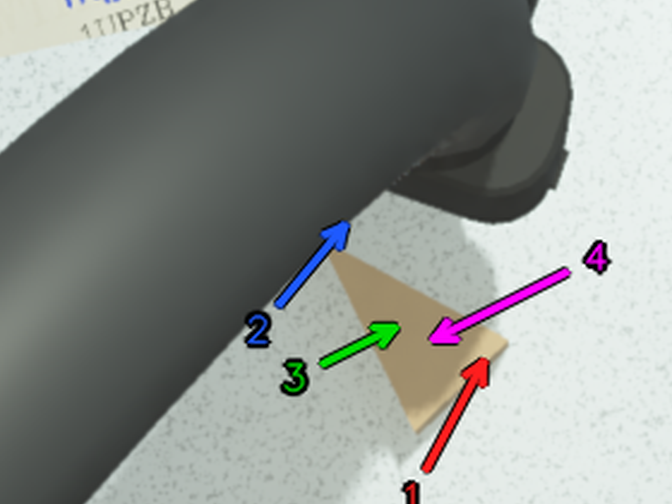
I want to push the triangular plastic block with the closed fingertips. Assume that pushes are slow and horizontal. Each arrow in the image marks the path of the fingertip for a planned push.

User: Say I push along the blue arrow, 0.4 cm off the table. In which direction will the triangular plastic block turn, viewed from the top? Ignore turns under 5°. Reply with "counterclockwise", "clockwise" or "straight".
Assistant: clockwise
